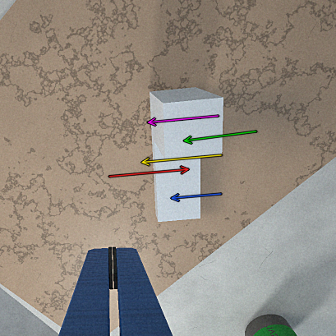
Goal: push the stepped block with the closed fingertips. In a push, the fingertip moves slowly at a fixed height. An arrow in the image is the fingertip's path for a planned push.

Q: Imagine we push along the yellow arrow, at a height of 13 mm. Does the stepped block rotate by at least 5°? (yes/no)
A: yes

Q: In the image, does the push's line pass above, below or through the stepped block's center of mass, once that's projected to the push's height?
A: Below it

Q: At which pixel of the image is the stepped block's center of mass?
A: [180, 140]
